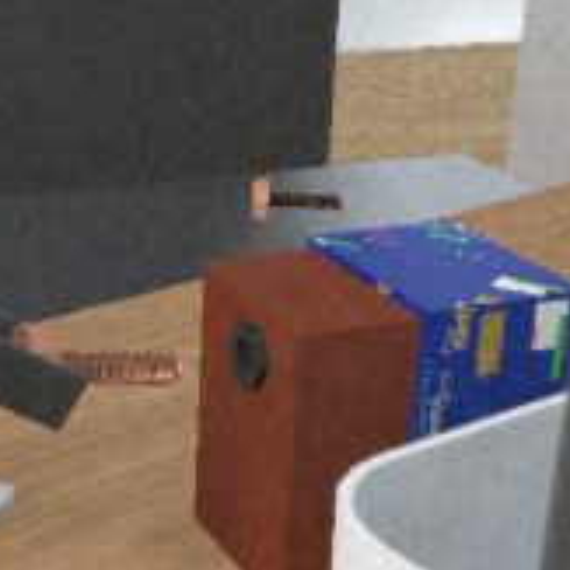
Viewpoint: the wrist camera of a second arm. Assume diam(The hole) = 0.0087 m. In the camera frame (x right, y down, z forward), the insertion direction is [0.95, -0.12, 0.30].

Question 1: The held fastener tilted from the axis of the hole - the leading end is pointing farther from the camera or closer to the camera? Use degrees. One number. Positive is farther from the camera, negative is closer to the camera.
5

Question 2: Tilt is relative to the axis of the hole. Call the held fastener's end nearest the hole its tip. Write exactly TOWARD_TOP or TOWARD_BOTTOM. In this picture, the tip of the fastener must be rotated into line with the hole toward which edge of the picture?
TOWARD_TOP
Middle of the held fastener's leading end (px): [173, 369]
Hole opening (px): [243, 356]
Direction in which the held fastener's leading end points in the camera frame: [0.93, 0.03, 0.36]
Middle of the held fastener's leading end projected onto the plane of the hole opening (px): [244, 358]
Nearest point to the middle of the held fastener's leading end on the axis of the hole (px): [172, 366]
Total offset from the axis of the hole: 1 mm
